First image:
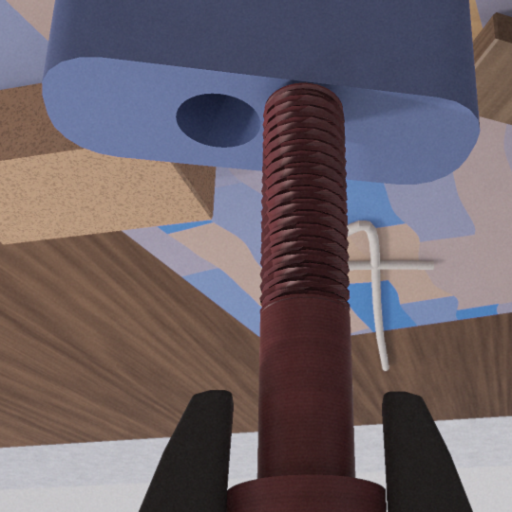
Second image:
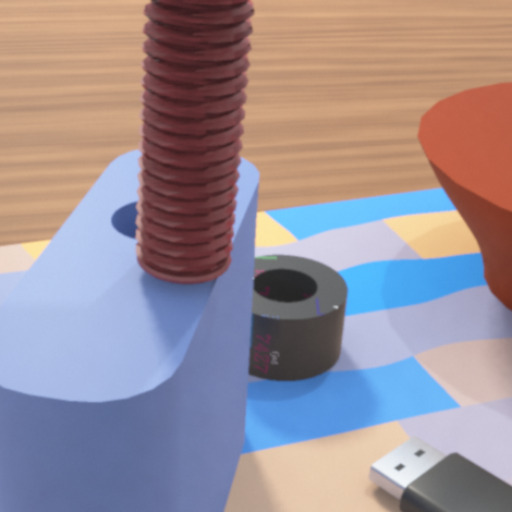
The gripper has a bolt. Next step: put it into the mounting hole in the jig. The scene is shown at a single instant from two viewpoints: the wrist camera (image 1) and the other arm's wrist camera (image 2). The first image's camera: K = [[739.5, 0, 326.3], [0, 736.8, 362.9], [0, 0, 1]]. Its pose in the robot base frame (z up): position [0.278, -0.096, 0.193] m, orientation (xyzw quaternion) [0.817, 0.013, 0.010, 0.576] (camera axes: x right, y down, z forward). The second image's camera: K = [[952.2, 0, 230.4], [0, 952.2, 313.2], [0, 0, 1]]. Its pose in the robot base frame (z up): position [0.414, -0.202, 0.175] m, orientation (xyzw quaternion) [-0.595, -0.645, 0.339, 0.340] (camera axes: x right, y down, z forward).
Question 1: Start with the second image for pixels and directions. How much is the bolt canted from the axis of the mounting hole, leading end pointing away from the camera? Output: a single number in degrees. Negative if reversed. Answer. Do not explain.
+1

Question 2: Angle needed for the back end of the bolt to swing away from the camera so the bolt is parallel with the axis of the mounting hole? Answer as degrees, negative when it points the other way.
+1

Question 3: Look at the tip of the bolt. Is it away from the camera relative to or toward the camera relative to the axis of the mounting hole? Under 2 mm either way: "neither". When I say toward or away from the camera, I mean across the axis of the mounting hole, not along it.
Toward

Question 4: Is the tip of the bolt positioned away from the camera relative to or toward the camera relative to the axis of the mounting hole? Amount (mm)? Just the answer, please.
18 mm toward

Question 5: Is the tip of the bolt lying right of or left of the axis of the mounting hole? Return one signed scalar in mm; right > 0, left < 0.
+4

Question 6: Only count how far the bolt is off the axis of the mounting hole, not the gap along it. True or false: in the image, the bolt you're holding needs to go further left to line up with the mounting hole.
True

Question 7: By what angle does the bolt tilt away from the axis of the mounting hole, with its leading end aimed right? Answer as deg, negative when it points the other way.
-3

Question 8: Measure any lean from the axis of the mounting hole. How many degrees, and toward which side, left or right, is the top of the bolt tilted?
3 degrees, right
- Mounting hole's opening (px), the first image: x=218, y=121
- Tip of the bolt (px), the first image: x=303, y=109
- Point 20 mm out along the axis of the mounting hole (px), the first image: x=213, y=207
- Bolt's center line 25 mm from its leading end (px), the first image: x=304, y=218
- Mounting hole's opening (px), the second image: x=158, y=219
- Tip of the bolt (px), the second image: x=183, y=260
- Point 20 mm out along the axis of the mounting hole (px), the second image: x=157, y=113
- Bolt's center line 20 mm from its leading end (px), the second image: x=190, y=148
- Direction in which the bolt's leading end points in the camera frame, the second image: [-0.08, 0.83, 0.55]
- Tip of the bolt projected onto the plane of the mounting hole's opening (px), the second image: x=183, y=269
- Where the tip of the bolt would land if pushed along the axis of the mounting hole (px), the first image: x=303, y=103
